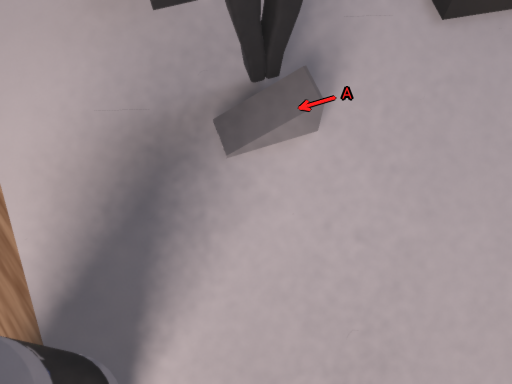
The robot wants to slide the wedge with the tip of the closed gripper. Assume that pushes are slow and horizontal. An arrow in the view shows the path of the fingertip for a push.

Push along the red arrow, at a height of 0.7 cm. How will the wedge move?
It slides along with almost no turn.
